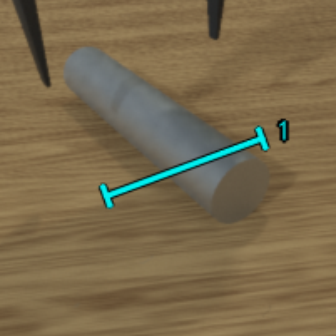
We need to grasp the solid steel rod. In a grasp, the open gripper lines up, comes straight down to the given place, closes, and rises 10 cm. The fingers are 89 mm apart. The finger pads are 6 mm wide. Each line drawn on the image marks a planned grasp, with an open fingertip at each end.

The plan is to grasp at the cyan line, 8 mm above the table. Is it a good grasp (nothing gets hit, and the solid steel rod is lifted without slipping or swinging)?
No.
